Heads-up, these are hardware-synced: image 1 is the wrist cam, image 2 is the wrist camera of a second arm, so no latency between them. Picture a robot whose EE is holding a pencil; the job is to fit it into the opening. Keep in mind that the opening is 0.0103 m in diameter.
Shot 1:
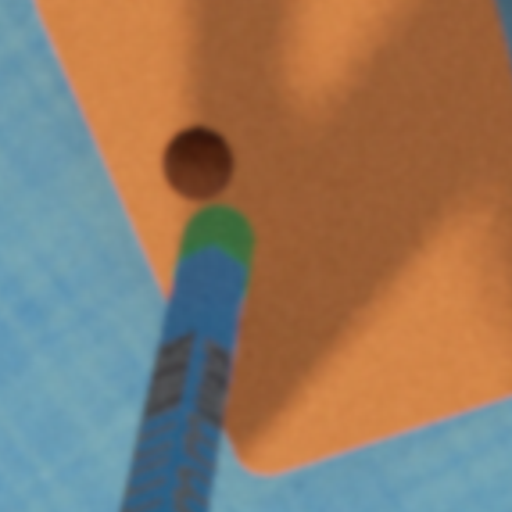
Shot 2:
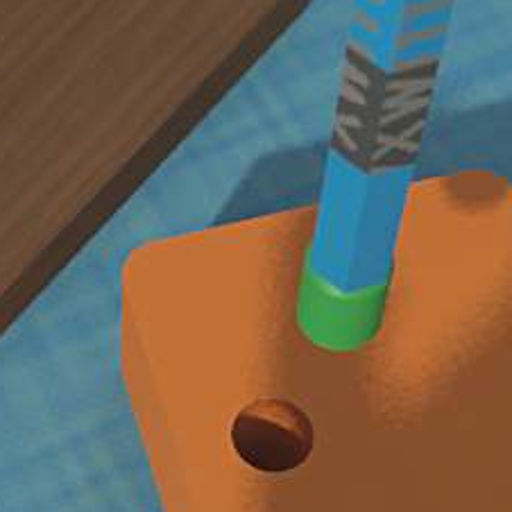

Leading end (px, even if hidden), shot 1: (218,238)
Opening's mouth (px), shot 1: (197,164)
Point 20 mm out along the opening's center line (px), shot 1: (184,223)
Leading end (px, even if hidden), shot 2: (338,318)
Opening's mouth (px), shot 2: (272,435)
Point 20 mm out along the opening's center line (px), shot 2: (286,355)
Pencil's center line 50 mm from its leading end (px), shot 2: (397,30)
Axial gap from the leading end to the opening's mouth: 27.6 mm
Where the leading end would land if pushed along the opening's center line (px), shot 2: (314,431)
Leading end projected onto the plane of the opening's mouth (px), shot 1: (234,155)

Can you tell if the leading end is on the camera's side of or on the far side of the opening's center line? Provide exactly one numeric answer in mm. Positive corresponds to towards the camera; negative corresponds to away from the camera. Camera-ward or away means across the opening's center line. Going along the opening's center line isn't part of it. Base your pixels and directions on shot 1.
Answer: 2.2

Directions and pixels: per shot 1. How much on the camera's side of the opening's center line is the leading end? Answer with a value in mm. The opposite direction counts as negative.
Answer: 2.2

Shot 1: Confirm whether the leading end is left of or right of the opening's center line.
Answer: Right

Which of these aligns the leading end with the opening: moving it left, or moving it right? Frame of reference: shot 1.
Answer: Left

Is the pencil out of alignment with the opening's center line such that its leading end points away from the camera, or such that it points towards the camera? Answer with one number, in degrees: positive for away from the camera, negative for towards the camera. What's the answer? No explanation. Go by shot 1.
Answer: 0

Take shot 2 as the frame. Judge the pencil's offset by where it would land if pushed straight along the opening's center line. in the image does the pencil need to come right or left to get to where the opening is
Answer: left

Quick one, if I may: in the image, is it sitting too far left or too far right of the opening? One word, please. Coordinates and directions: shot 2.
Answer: right
